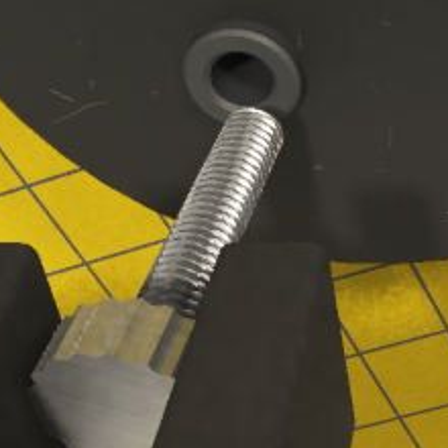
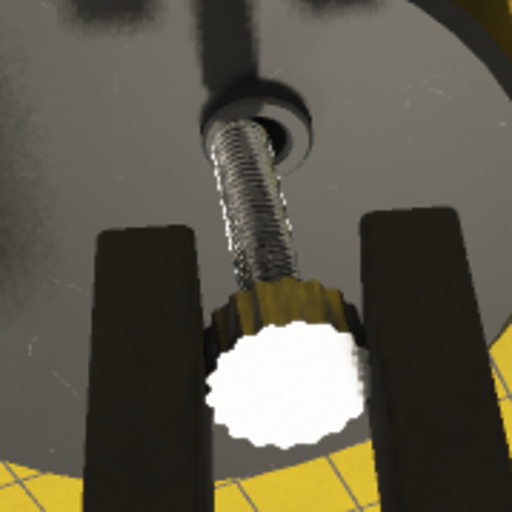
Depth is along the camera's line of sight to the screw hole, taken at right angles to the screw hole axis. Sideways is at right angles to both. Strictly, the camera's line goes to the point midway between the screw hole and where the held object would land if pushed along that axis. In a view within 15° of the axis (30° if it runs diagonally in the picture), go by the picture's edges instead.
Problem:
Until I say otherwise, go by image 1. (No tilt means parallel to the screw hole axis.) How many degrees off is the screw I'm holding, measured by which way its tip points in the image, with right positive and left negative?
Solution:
2°

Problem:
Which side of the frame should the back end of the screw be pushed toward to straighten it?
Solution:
Right

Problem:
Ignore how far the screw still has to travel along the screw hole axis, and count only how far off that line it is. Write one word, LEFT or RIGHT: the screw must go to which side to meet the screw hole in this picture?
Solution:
LEFT

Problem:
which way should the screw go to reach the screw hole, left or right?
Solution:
left

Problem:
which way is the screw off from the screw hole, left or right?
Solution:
right

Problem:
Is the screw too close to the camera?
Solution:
No.

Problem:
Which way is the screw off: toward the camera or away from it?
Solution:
Away from the camera, 1.8 mm.

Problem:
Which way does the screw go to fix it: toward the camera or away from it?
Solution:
Toward the camera, 1.8 mm.

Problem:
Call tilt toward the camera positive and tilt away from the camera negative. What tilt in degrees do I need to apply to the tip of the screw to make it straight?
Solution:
-6°

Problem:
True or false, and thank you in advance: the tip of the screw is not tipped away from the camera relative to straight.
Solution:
True

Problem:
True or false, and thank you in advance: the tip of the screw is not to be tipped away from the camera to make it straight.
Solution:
False
